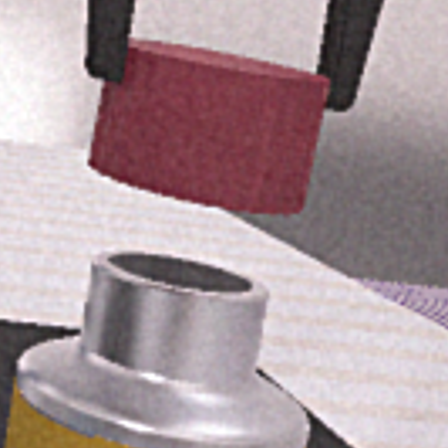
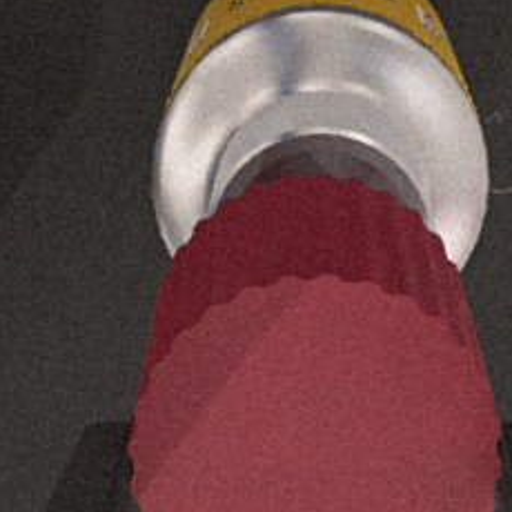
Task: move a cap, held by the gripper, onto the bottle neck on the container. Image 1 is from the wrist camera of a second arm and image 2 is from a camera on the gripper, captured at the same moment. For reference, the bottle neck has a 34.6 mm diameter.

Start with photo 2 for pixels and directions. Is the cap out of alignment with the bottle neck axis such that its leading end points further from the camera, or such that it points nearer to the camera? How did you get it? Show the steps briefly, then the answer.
If it were straight, the cap would be seen about 29° from end-on
It's seen about 31° from end-on
Its tail end leans 31 - 29 = 2° further from the camera, so its leading end points nearer to the camera
So: Nearer
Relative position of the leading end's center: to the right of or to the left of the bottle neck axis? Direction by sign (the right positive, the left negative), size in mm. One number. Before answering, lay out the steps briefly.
Leading end at (312,326), bottle neck at (320,245)
Gap along the axis ≈ 17.8 mm
Pushed straight on, it lands at (312,260)
Its miss has a component of 8.3 px to the left
Scale that way ≈ 6.74 px/mm
Offset = 8.3 / 6.74 = 1.2 mm
So: -1.2
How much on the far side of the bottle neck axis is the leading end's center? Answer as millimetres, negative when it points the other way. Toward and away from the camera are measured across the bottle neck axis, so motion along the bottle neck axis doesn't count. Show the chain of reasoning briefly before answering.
Photo 2: leading end at (312,326), bottle neck at (320,245)
Photo 1: leading end at (193,184), bottle neck at (180,272)
Let g be the gap along the axis, d the offset away from photo 2's camera, and s the offset to the right in photo 2
s ≈ -1.2 mm
In photo 2 it looks 9.7 mm out along the axis: 0.43 g + 0.9 d + 0.01 s = 9.7
In photo 1 it looks 17.0 mm out along the axis: 0.98 g - 0.18 d + 0.08 s = 17.0
Solving: g = 17.9 mm, d = 2.3 mm
So: 2.3
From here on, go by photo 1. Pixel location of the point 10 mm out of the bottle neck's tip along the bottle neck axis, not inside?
(188,222)
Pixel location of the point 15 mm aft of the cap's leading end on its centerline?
(208,109)
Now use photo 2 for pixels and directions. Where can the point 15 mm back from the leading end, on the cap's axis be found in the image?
(314,399)
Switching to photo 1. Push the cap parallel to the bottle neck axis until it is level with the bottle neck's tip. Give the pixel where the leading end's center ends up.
(178,274)
